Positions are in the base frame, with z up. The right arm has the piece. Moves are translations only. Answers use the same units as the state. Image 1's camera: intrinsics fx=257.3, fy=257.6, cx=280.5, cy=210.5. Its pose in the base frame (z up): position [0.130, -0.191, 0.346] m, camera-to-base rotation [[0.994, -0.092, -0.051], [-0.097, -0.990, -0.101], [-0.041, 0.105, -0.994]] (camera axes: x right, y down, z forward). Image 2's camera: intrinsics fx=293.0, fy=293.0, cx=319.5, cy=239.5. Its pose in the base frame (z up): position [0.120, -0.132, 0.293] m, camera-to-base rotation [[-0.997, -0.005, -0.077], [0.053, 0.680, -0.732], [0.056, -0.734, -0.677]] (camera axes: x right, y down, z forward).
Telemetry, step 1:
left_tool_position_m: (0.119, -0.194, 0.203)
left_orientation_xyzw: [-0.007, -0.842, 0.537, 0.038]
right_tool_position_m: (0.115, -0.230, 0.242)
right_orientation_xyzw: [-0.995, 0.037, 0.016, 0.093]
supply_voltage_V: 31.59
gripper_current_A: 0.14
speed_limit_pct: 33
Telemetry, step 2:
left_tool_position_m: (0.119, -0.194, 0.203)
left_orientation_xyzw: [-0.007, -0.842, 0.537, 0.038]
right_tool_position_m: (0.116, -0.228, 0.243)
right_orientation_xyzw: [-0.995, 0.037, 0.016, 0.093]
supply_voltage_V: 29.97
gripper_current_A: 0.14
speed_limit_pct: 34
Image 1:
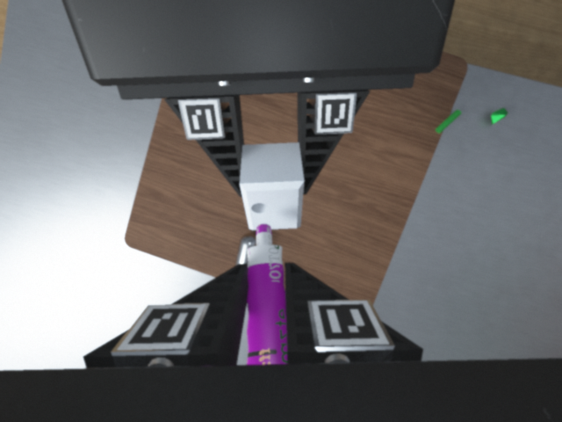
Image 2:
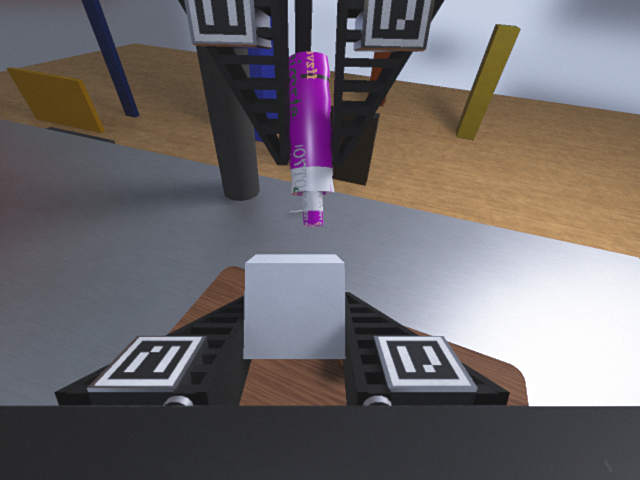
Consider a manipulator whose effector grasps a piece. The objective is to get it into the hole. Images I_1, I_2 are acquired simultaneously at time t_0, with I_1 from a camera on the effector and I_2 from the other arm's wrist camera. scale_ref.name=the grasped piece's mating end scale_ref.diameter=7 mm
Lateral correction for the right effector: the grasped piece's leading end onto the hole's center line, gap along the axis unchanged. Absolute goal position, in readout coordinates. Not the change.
(0.114, -0.227, 0.244)
